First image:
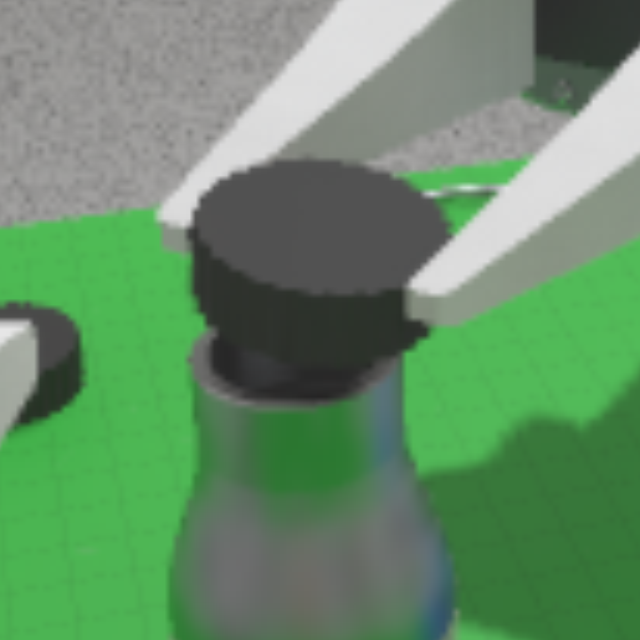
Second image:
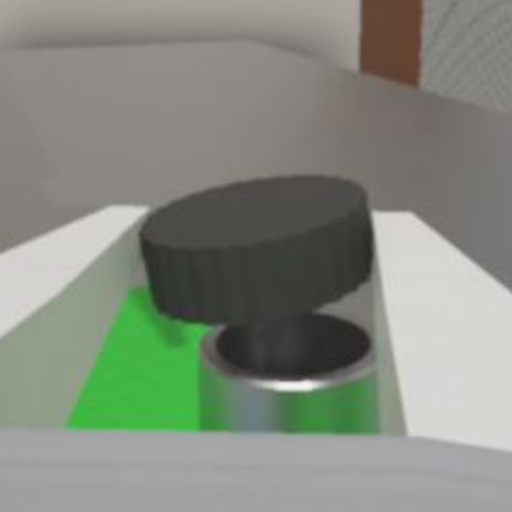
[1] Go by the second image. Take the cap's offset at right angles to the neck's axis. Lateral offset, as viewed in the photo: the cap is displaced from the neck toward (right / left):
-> Left

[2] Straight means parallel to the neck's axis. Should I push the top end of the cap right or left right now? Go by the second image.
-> Right

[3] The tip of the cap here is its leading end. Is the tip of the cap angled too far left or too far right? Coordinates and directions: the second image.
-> Too far right
